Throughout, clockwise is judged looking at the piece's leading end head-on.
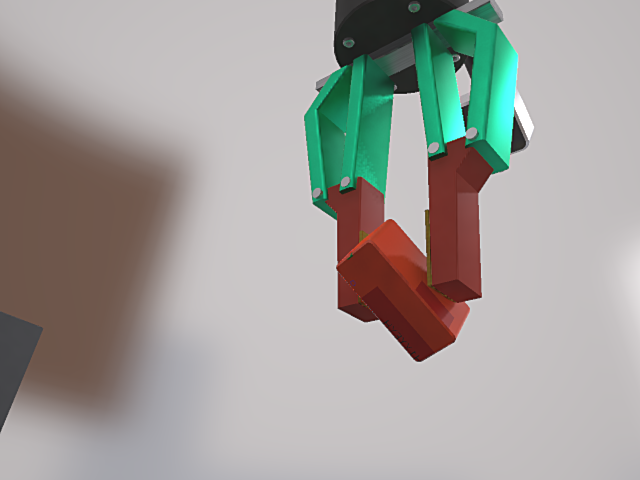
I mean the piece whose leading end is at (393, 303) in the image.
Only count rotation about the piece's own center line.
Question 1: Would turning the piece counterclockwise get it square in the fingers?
No
